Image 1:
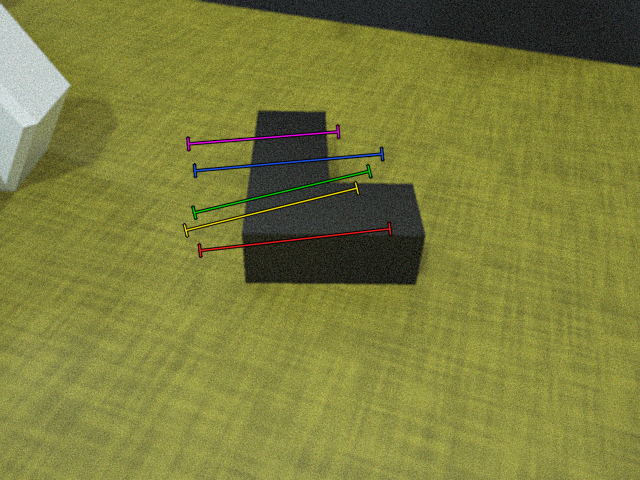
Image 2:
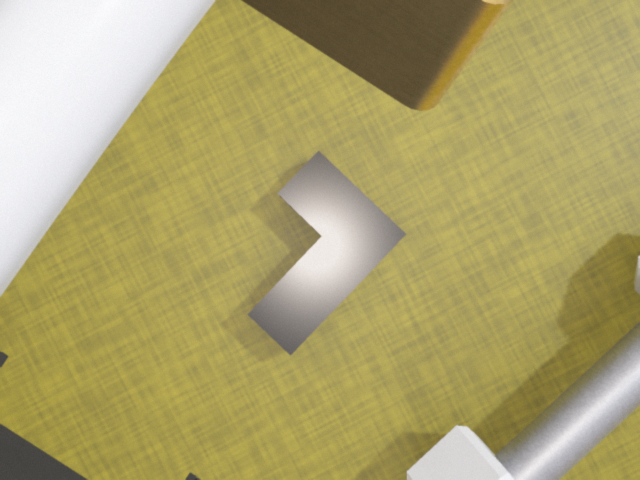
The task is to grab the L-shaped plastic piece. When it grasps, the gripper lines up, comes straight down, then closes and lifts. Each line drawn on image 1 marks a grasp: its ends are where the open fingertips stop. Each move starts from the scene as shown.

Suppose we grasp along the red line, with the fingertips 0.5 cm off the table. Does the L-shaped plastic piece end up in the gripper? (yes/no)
no

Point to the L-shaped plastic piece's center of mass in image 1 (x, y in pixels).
(310, 199)

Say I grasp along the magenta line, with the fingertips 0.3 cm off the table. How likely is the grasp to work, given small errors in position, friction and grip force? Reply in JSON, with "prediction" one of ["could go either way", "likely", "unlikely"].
{"prediction": "unlikely"}

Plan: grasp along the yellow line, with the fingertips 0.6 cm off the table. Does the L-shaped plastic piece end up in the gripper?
Yes

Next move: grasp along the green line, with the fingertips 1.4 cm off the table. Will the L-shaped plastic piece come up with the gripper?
Yes.
